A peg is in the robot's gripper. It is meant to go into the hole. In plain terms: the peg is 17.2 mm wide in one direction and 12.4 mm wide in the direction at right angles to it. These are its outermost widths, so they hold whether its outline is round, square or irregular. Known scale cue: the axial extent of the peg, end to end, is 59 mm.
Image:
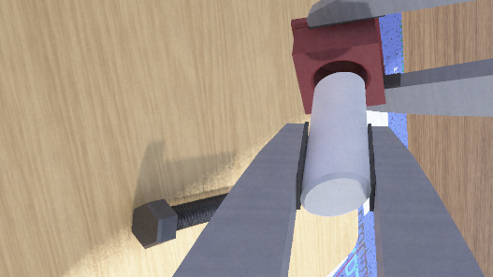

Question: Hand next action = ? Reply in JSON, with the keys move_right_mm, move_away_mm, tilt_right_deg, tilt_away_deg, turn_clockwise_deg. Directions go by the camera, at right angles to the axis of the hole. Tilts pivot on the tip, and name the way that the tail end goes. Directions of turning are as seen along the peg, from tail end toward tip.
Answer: {"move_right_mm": 0.5, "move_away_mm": 3.7, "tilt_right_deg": 1, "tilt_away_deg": 6, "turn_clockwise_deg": 12}
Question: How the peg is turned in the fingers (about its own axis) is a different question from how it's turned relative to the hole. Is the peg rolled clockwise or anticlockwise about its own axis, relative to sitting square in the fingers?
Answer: Anticlockwise
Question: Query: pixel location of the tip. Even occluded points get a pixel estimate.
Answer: [339, 88]
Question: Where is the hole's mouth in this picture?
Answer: [340, 80]
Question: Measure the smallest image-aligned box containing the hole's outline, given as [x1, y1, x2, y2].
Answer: [312, 61, 368, 97]
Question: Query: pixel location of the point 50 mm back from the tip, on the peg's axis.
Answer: [336, 175]
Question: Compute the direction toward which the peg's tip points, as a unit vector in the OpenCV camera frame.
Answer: [-0.04, -0.47, 0.88]
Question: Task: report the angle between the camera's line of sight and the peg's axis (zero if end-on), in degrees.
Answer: 26°
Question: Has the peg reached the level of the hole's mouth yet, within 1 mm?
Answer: No
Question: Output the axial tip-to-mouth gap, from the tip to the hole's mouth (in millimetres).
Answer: 12 mm
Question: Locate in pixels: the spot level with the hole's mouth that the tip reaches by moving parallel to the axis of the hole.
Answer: [339, 71]
